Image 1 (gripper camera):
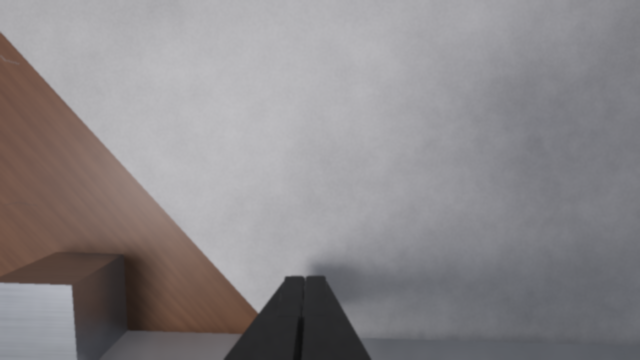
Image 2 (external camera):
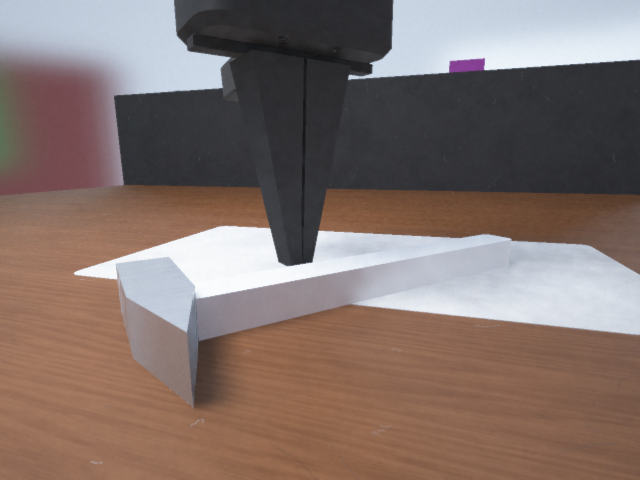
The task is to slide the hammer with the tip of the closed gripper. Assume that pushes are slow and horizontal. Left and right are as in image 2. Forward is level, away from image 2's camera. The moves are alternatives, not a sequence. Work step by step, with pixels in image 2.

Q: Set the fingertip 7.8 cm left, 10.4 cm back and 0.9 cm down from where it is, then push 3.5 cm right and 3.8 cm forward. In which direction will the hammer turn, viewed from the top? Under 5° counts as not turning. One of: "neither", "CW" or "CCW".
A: Center of mass: (196, 301)
Path: (72, 360) to (195, 318)
Looking along the push, its line passes 0.1 cm right of the center of mass.
That leaves almost no lever to turn it.
Answer: neither

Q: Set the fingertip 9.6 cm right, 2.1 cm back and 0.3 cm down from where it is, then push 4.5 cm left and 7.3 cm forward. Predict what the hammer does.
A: Center of mass: (196, 301)
Path: (456, 278) to (365, 249)
Looking along the push, its line passes 14.1 cm right of the center of mass.
Pushing on the right turns it counterclockwise.
Answer: It slides, and turns counterclockwise by about 25° (seen from above).

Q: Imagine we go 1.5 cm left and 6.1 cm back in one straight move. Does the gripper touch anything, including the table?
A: Path of the gripper's tip: (295, 263) to (256, 297)
Height above the table: 1.4 cm to 1.4 cm
After 1.8 cm, a finger hits the hammer at (282, 267).
Answer: Yes.

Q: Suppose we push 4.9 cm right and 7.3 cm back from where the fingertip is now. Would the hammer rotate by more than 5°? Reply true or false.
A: Center of mass: (196, 301)
Path: (295, 263) to (392, 306)
Looking along the push, its line passes 7.1 cm left of the center of mass.
Pushing on the left turns it clockwise.
Answer: true

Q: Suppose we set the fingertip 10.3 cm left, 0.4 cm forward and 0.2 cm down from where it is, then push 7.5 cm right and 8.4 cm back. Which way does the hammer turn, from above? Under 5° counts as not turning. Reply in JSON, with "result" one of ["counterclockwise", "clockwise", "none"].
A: Center of mass: (196, 301)
Path: (138, 265) to (219, 317)
Looking along the push, its line passes 0.1 cm left of the center of mass.
That leaves almost no lever to turn it.
Answer: {"result": "none"}

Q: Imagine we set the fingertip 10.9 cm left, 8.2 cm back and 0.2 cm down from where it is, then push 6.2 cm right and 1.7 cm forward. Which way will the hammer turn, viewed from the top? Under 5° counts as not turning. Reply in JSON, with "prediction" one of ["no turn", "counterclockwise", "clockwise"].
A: Center of mass: (196, 301)
Path: (30, 319) to (187, 304)
The line of the push goes through the center of mass.
That leaves almost no lever to turn it.
Answer: {"prediction": "no turn"}

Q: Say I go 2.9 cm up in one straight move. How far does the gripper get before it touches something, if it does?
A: Path of the gripper's tip: (295, 263) to (294, 219)
Height above the table: 1.4 cm to 4.3 cm
Nothing is in the way.
Answer: All the way

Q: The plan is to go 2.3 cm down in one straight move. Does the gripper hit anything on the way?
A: Path of the gripper's tip: (295, 263) to (295, 297)
Height above the table: 1.4 cm to -0.9 cm
After 1.4 cm, a finger hits the table at (296, 279).
Answer: Yes
